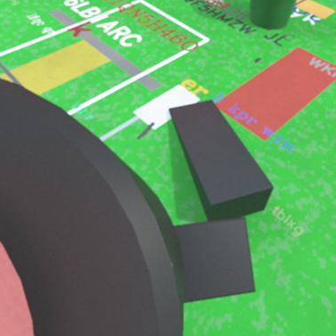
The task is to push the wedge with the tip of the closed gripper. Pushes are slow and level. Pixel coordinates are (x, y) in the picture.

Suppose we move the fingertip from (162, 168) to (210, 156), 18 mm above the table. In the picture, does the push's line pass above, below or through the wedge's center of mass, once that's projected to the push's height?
Through it

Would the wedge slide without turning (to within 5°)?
Yes
